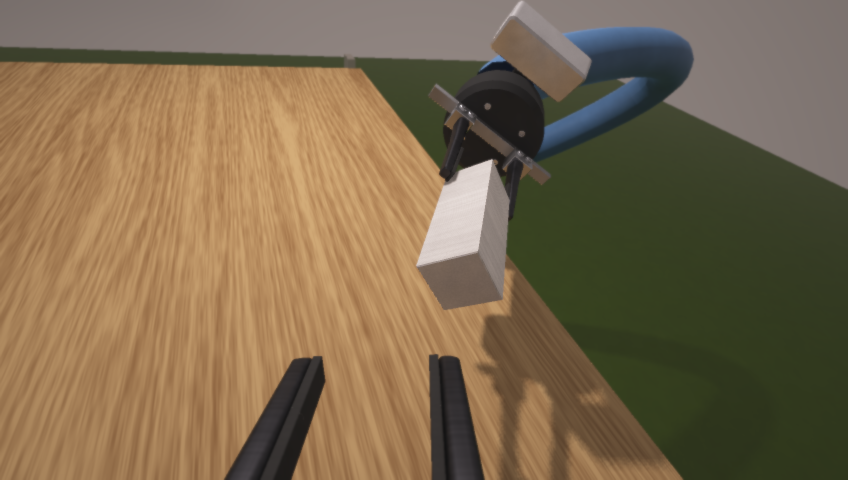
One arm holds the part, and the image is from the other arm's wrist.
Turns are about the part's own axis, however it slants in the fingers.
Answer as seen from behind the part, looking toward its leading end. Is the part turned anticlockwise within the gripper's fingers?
yes

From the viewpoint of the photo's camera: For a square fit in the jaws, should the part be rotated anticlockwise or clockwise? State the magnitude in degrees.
29 deg anticlockwise

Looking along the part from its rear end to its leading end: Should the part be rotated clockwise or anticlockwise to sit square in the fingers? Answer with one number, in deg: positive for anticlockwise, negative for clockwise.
-29
